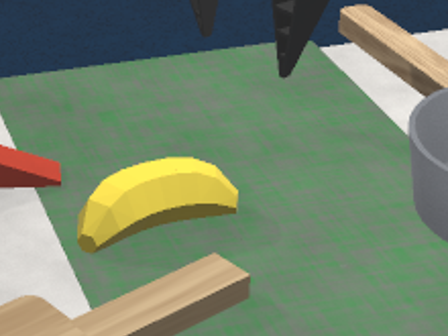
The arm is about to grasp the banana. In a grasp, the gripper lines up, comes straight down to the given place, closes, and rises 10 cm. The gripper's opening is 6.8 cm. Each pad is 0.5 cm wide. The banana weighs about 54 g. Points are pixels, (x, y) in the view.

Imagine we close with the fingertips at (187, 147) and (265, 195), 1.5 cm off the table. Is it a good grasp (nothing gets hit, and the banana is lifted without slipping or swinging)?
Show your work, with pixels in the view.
Way in: clear.
Between the pads: nothing. They close 0.4 cm to the side of it.
Answer: No
